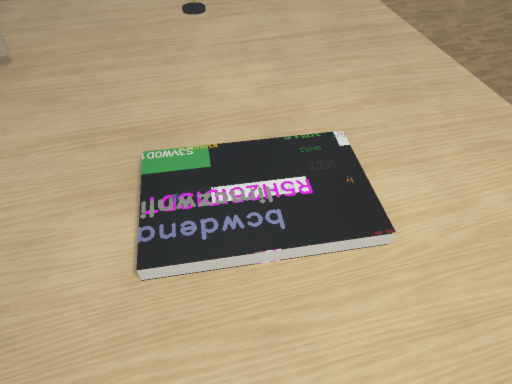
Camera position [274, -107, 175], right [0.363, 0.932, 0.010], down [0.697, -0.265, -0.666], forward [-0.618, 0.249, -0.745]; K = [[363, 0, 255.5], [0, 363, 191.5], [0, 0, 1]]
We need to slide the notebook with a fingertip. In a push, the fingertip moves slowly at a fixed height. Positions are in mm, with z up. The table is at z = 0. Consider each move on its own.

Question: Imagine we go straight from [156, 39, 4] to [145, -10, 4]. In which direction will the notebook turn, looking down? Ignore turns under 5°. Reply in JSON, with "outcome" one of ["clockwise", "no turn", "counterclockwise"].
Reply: {"outcome": "no turn"}

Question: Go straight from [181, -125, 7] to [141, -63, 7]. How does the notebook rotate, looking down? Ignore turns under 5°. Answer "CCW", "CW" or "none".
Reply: CW

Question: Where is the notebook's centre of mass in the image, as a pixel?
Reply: [257, 194]

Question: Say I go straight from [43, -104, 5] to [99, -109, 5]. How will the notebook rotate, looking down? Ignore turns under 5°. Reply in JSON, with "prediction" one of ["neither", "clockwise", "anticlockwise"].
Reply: {"prediction": "anticlockwise"}

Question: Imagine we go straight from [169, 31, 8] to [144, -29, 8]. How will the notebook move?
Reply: It slides along with almost no turn.

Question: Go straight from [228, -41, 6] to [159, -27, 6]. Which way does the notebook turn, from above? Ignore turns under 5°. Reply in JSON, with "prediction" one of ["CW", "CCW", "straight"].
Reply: {"prediction": "CCW"}

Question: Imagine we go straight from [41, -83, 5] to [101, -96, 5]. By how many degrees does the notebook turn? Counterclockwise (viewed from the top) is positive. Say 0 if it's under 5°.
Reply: 15

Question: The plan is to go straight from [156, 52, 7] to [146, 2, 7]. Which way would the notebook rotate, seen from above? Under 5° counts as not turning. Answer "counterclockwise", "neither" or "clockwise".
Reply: neither

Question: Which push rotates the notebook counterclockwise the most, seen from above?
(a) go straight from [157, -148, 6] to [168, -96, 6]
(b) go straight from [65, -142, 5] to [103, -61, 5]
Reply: (a)
